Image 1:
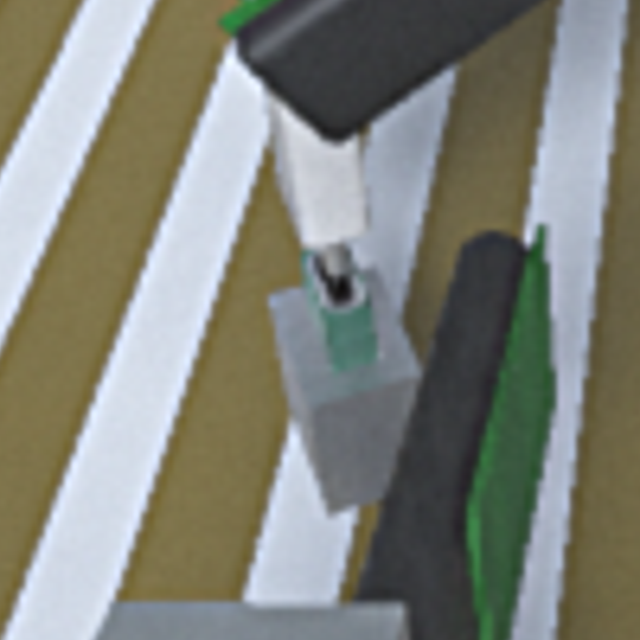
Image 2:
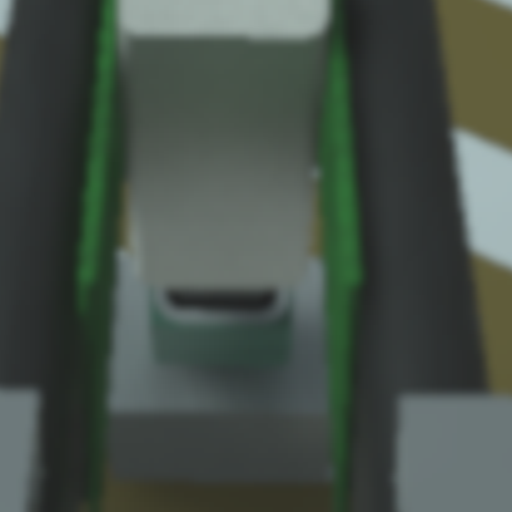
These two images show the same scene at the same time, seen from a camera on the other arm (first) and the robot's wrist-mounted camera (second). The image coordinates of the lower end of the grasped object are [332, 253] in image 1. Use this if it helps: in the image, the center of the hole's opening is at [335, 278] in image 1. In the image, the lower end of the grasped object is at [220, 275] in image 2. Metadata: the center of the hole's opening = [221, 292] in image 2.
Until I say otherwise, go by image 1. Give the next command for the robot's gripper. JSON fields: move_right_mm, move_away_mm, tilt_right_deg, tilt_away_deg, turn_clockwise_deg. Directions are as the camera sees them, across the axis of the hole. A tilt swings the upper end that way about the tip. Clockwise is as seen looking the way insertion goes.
{"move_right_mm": -0.1, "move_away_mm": 0.1, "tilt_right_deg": 0, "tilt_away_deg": 0, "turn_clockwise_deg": 0}

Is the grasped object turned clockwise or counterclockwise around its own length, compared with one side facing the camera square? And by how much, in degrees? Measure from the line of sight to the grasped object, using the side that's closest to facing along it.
Hard to tell from this view: somewhere between 12° clockwise and 18° counterclockwise. I'd look again from closer, or from another side.
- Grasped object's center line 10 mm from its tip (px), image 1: [322, 187]
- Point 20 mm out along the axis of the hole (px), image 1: [315, 147]
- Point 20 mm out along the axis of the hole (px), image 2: [221, 192]
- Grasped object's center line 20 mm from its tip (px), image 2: [221, 171]
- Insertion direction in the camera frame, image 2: [0.01, 0.56, 0.83]
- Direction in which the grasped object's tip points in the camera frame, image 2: [0.01, 0.56, 0.83]
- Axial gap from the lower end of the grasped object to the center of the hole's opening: 4.1 mm
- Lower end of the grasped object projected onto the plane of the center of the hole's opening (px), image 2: [220, 294]
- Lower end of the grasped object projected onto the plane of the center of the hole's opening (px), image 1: [336, 278]
